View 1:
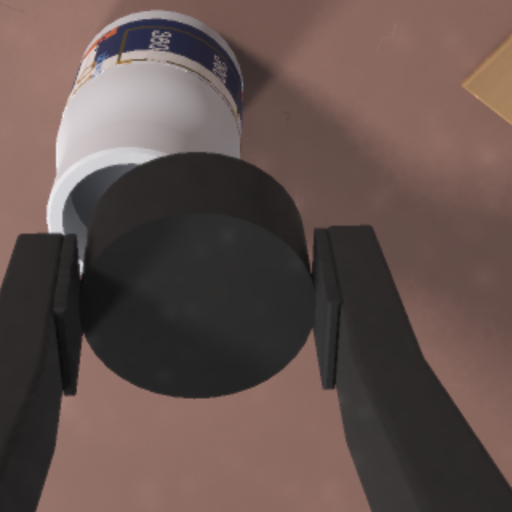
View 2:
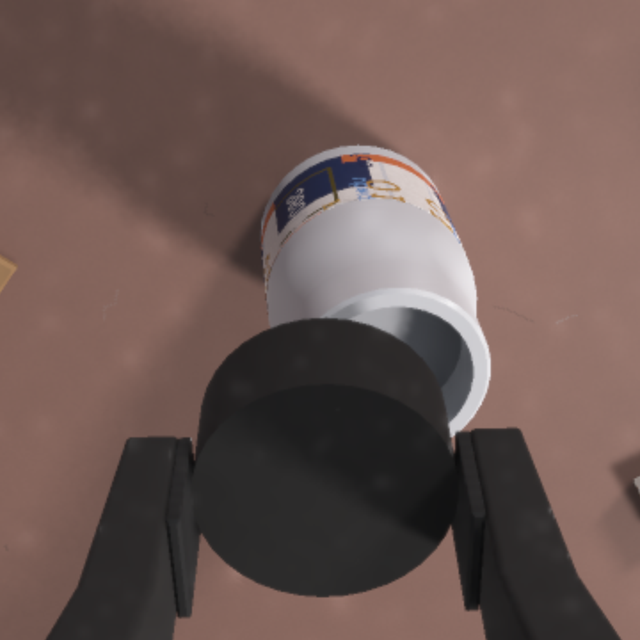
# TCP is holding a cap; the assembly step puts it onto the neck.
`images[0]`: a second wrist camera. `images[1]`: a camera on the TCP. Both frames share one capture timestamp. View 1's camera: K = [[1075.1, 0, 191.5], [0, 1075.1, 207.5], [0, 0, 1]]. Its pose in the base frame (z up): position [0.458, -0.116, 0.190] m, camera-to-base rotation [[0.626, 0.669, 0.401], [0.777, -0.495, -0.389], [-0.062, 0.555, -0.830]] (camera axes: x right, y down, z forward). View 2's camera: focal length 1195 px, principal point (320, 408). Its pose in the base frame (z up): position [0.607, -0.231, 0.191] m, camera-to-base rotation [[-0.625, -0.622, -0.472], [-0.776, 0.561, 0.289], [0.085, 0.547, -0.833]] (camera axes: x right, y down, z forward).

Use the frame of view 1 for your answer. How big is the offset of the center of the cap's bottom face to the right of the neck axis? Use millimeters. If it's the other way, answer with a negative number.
+10

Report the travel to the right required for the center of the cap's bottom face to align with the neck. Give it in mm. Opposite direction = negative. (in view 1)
-10

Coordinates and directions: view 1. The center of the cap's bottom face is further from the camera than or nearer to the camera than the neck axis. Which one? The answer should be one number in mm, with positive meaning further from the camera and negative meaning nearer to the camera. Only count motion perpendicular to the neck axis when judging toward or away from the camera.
-3

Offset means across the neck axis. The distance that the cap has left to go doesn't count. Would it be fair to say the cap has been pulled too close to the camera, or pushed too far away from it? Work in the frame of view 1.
pulled

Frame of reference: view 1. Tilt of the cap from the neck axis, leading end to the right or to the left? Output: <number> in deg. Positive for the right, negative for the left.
-4.1
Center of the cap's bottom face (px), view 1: (195, 244)
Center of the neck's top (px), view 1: (134, 225)
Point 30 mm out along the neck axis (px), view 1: (111, 349)
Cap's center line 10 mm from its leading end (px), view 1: (196, 284)
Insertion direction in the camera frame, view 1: [0.06, -0.55, 0.83]
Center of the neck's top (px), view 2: (391, 380)
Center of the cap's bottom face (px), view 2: (323, 424)
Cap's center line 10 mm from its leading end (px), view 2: (324, 467)
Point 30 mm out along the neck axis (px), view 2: (424, 511)
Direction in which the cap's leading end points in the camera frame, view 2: [-0.01, -0.55, 0.83]
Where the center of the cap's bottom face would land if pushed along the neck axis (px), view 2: (318, 395)
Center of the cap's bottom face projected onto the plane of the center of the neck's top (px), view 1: (198, 217)
